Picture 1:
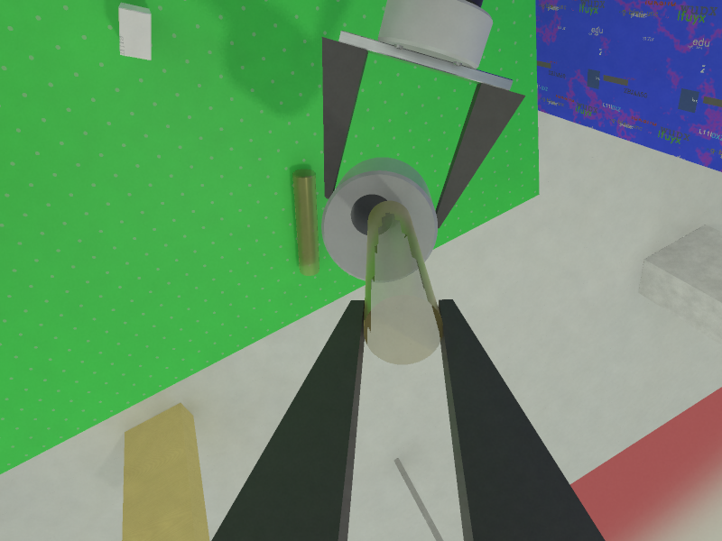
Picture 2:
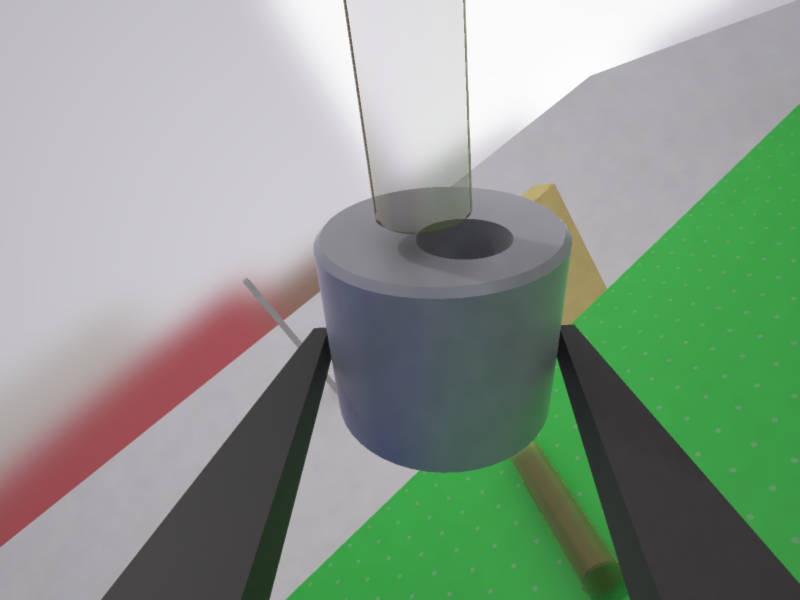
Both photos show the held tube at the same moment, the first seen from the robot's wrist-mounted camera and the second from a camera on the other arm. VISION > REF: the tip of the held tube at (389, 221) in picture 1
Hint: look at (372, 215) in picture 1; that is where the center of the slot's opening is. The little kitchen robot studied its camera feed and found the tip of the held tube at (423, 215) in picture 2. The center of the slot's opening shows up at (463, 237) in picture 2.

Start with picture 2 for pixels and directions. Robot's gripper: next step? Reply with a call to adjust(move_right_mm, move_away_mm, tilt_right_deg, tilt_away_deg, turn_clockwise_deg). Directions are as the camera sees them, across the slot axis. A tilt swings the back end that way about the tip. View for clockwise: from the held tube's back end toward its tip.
adjust(10.1, 1.3, 3, 1, 0)
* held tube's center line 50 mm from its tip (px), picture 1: (393, 250)
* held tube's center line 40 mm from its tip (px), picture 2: (407, 32)
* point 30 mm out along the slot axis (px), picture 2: (465, 114)
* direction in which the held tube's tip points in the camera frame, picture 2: [0.11, 0.84, 0.53]
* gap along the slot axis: 7 mm
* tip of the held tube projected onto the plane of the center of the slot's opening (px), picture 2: (424, 240)
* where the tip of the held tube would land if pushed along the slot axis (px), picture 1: (389, 218)
